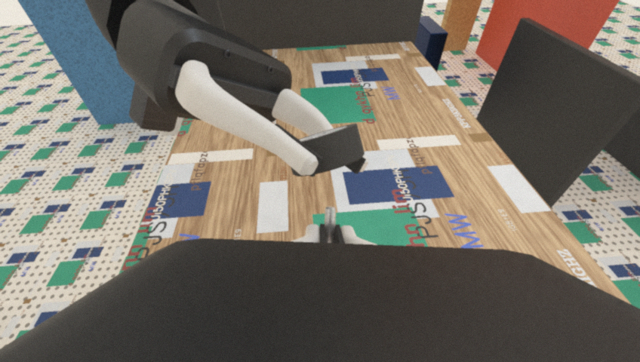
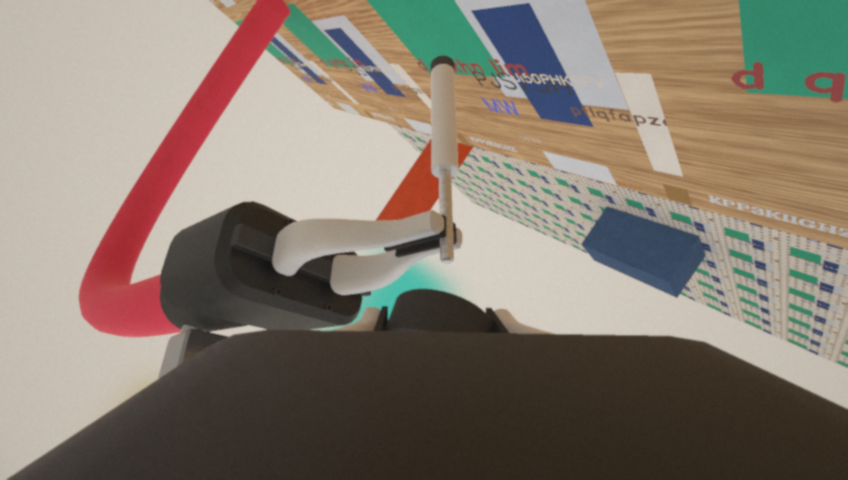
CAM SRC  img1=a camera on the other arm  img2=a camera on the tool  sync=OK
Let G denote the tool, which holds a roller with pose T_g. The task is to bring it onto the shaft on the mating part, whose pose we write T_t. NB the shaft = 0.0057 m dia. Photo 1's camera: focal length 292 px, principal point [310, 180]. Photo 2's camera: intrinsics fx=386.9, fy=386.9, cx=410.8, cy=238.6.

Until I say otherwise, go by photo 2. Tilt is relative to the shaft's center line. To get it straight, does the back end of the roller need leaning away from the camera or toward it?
Away from the camera
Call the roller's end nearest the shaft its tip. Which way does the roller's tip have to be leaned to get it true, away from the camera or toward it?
Toward
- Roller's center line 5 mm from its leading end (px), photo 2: [440, 327]
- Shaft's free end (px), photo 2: [447, 262]
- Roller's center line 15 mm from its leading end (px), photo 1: [320, 136]
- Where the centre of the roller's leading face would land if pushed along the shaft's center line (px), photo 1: [327, 206]
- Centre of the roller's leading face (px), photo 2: [443, 315]
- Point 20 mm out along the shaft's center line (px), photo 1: [332, 168]
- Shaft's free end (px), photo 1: [330, 206]
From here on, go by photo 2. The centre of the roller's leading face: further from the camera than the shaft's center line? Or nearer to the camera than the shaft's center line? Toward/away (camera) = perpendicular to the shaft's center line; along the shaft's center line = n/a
Nearer
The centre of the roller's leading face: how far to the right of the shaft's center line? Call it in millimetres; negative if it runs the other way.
-1.8
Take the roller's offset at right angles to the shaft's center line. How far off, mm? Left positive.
1.8 mm
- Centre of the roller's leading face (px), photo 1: [328, 164]
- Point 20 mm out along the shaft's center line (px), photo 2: [448, 310]
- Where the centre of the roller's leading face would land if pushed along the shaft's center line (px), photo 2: [442, 261]
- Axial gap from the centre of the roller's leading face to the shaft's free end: 22.2 mm
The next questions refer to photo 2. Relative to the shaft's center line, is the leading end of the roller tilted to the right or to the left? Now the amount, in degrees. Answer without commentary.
Right, 15°
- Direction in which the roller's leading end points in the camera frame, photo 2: [0.30, -0.77, 0.57]
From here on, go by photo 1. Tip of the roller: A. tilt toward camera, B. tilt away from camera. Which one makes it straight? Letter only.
A
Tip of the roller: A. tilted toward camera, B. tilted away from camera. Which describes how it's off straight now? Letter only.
B
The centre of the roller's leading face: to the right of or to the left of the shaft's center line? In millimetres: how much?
Left, 1.9 mm
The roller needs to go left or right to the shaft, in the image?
Right
